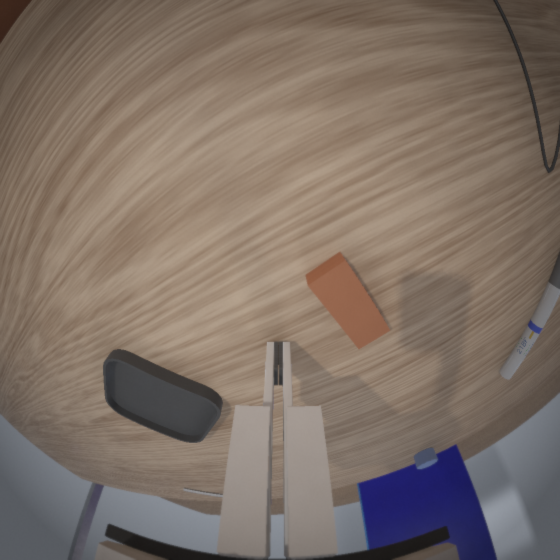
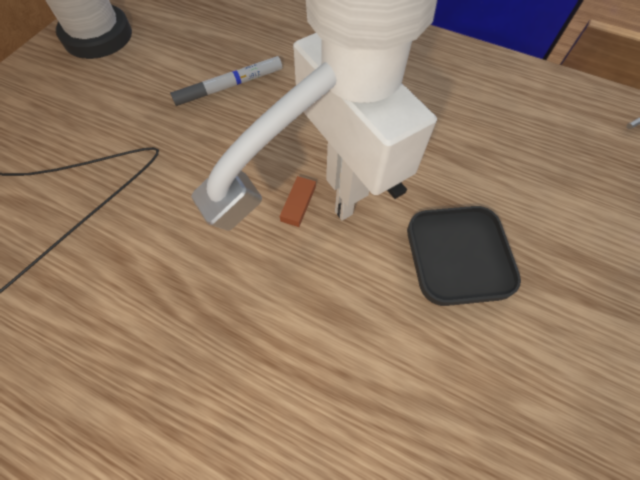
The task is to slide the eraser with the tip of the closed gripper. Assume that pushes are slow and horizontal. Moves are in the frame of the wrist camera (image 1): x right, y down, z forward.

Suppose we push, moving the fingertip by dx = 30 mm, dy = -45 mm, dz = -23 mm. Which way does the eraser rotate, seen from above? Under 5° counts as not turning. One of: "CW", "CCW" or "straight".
CW

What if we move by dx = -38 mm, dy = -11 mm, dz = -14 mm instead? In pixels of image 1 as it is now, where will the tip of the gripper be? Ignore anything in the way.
(206, 334)
